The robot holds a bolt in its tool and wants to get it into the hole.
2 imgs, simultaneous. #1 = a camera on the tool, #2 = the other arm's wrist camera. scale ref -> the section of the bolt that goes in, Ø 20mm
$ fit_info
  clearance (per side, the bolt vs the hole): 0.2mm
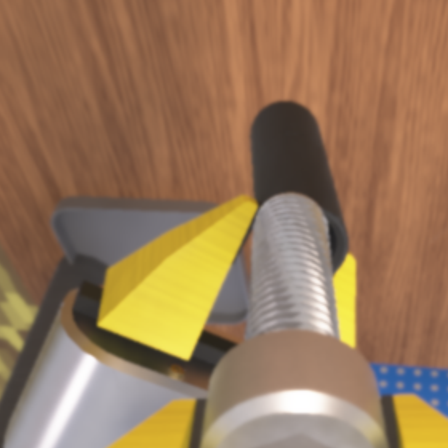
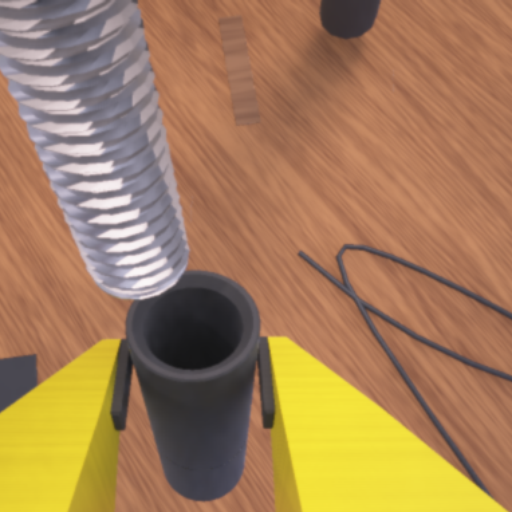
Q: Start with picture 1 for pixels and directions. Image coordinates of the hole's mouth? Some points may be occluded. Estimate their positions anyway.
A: [303, 248]
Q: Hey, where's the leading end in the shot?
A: [290, 226]
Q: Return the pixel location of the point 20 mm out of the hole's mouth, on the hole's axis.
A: [309, 287]
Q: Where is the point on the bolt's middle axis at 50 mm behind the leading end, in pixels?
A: [292, 332]
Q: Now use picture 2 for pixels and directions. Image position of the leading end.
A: [140, 262]
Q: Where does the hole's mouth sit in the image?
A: [192, 321]
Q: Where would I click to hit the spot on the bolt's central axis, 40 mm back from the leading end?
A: [76, 59]
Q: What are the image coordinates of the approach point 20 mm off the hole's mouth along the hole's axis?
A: [187, 254]
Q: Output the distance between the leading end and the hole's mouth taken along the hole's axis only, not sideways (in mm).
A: 8.7 mm
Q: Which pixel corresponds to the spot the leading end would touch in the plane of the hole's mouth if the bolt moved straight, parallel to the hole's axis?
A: [145, 290]
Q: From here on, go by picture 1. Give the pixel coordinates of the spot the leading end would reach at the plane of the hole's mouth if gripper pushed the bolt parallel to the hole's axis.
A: [288, 210]
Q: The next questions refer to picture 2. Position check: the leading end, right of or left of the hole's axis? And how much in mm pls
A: left, 8.7 mm
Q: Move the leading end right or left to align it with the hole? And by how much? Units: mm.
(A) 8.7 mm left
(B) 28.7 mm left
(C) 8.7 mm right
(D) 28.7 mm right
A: C
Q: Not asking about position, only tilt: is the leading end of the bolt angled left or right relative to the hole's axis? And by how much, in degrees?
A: right, 5°
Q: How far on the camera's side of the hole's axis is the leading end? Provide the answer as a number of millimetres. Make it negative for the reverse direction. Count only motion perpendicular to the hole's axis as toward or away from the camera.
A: -9.4
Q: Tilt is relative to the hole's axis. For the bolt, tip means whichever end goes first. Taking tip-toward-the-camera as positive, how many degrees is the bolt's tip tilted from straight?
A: 2 degrees
